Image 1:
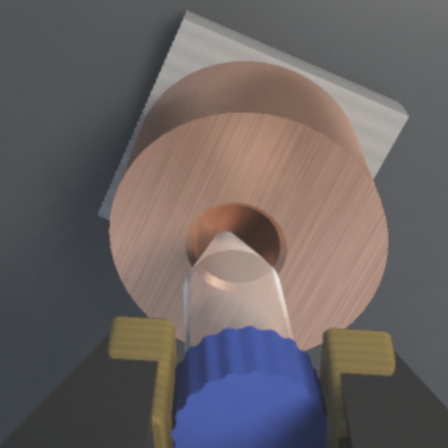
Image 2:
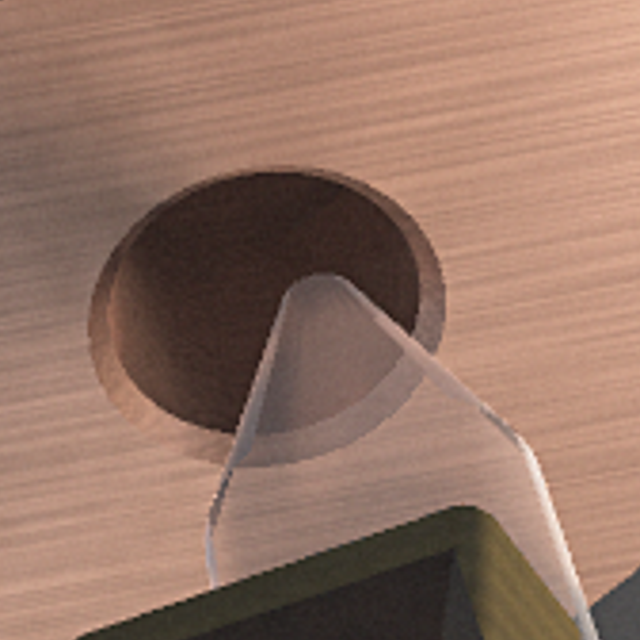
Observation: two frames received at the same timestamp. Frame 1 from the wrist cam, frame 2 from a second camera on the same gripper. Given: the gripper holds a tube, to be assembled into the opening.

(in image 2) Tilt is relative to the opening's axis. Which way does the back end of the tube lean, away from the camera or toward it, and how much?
Away from the camera, 6 degrees.
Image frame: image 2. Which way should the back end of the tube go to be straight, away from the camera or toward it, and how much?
Toward the camera, 6 degrees.
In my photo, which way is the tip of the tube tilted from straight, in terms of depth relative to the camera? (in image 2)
Toward the camera
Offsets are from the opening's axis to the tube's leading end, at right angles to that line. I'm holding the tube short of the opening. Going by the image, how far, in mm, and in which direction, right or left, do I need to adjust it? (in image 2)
3 mm, left
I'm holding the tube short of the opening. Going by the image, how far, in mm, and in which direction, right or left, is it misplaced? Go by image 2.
3 mm, right
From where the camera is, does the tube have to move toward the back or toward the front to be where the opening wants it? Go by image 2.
back
